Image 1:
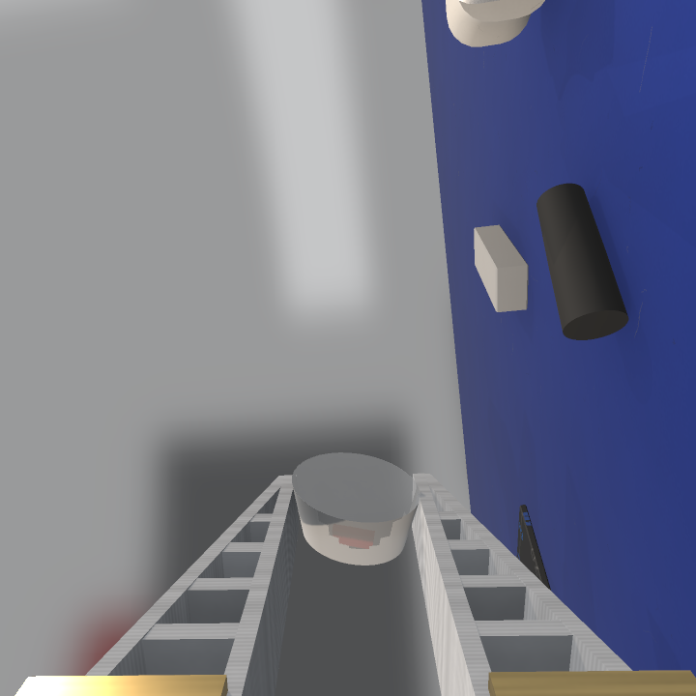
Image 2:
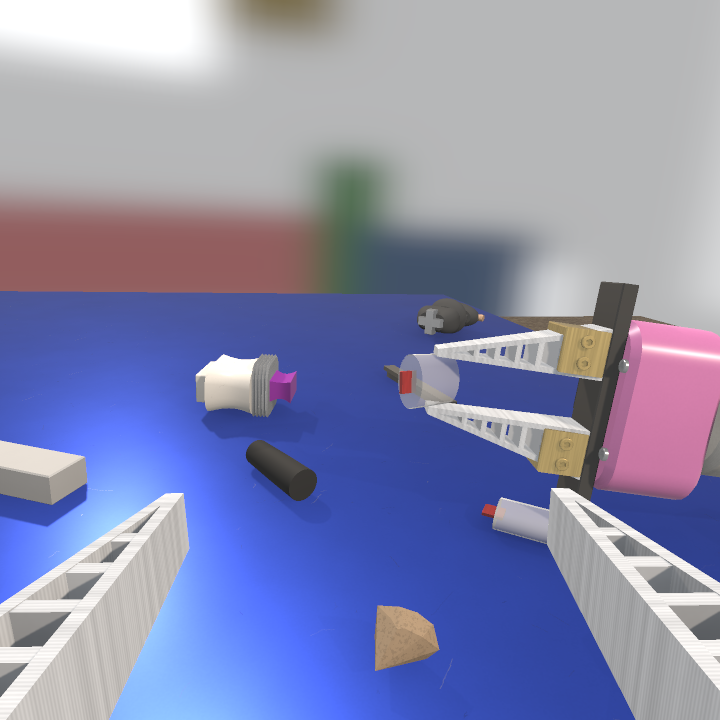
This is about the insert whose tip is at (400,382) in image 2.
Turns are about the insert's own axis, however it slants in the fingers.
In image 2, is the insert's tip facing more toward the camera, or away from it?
toward
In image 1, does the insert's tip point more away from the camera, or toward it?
away
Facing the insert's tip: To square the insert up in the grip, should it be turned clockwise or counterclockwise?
clockwise
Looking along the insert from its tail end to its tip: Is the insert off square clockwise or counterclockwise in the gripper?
clockwise
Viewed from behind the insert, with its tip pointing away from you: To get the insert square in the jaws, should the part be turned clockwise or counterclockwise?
counterclockwise
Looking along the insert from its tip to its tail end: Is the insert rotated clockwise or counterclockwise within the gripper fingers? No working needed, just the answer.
counterclockwise
